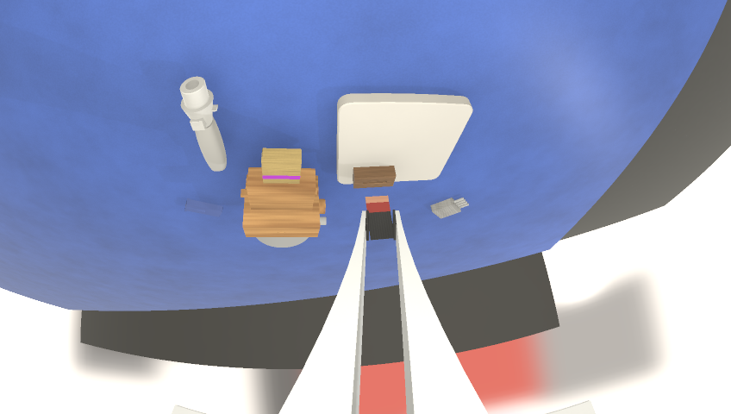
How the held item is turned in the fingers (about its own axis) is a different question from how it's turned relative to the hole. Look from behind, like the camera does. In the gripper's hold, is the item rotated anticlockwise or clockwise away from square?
It's rotated clockwise by 8 degrees.

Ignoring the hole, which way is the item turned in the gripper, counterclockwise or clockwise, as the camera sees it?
It's turned clockwise in the gripper.

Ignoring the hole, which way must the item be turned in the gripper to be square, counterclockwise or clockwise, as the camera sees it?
It must be turned counterclockwise in the gripper.
